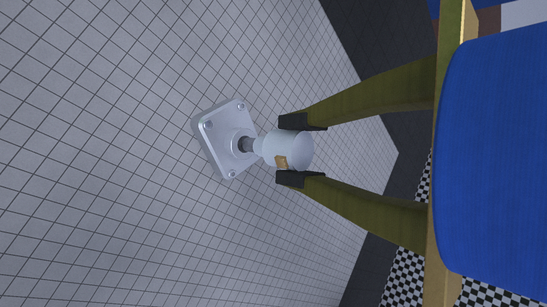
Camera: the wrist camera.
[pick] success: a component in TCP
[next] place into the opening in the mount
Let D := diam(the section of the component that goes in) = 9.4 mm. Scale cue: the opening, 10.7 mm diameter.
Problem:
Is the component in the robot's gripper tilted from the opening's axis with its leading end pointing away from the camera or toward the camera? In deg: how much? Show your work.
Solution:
Leading end at (247, 144)
30 mm back along its center line: (282, 148)
If it were straight, that would be at (278, 151)
The difference has a component of 4.4 px away from the camera
At about 1.25 px/mm, that's 4.4 / 1.25 = 3.5 mm
Its rear end leans asin(3.5 / 30) = 7° that way, so its leading end points toward the camera
Answer: Toward, 7°

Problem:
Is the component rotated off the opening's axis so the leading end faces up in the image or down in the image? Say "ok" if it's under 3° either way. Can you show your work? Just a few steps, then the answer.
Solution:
Leading end at (247, 144)
30 mm back along its center line: (282, 148)
If it were straight, that would be at (278, 151)
The difference has a component of 3.4 px up in the image
At about 1.74 px/mm, that's 3.4 / 1.74 = 2.0 mm
Its rear end leans asin(2.0 / 30) = 4° that way, so its leading end points down in the image
Answer: Down

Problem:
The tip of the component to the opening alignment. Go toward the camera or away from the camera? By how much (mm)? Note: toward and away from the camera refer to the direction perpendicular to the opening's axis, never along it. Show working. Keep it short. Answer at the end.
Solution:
Leading end at (247, 144), opening at (244, 144)
Gap along the axis ≈ 0.8 mm
Pushed straight in, it lands at (246, 144)
Its miss has a component of 1.8 px away from the camera
Scale that way ≈ 1.23 px/mm
Offset = 1.8 / 1.23 = 1.5 mm
Answer: Toward, 1.5 mm

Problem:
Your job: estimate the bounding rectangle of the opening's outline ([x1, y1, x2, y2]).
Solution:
[238, 136, 251, 152]

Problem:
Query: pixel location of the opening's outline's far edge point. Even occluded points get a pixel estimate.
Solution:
(251, 145)

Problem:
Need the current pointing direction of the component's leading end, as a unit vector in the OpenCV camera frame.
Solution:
[-0.75, -0.11, 0.65]
